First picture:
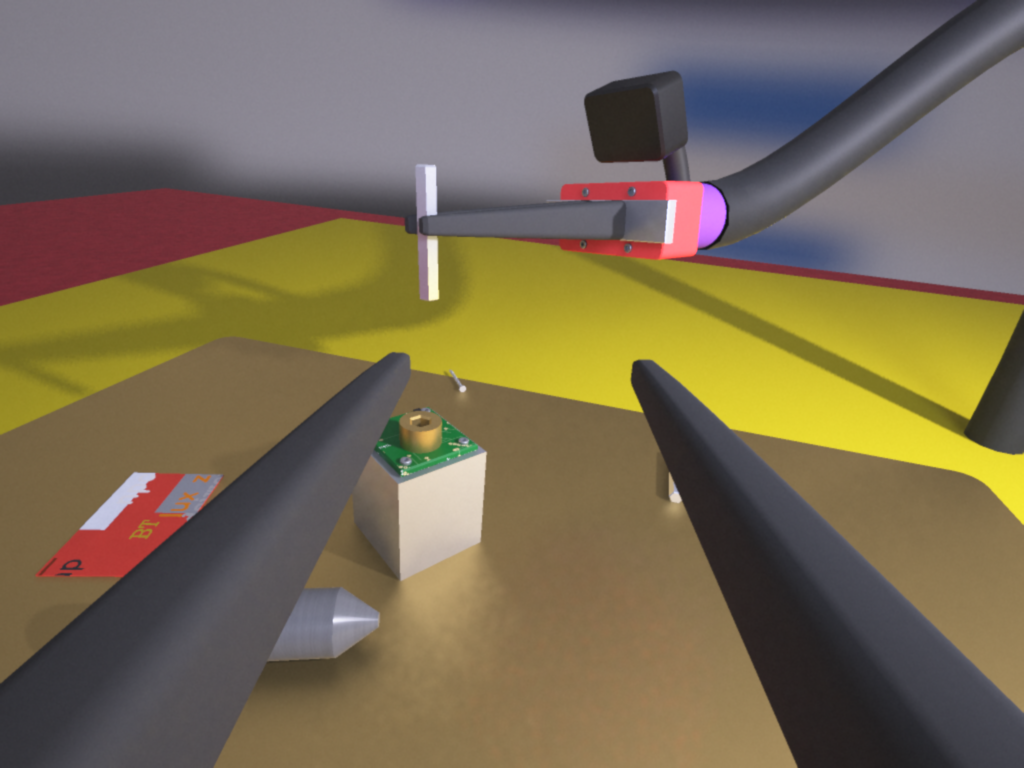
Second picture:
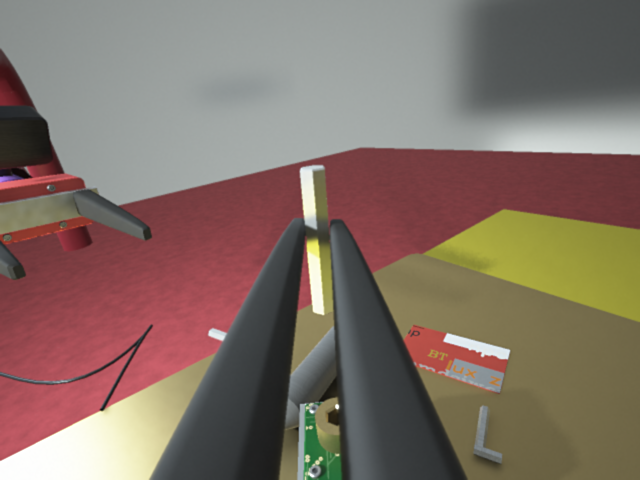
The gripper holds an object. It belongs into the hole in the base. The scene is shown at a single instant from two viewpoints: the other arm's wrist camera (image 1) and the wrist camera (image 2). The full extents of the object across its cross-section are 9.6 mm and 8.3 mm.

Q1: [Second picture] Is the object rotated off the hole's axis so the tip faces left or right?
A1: left
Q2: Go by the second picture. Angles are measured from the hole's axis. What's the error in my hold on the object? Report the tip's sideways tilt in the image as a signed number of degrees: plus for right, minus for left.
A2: -2°
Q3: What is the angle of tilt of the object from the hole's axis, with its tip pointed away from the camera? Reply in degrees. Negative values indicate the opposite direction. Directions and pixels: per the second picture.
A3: -1
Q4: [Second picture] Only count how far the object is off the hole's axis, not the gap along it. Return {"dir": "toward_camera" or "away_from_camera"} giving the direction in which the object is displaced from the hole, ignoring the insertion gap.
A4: {"dir": "toward_camera"}
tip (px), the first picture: (429, 298)
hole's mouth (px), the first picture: (420, 420)
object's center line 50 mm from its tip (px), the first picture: (426, 182)
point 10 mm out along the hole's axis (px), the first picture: (420, 403)
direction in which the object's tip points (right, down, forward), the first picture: [-0.04, 0.90, 0.43]
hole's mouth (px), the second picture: (336, 415)
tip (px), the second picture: (323, 309)
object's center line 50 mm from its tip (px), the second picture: (314, 186)
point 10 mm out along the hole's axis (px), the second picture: (334, 399)
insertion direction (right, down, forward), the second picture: [0.12, 0.92, 0.37]
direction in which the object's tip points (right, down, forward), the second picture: [0.08, 0.93, 0.36]
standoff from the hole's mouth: 63.4 mm
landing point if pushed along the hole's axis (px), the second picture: (338, 423)
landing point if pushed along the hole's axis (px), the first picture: (428, 418)
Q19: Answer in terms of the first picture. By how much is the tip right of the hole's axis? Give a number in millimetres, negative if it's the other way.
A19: 3.7
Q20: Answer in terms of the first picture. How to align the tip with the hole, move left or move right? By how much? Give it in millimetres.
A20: left, 3.7 mm
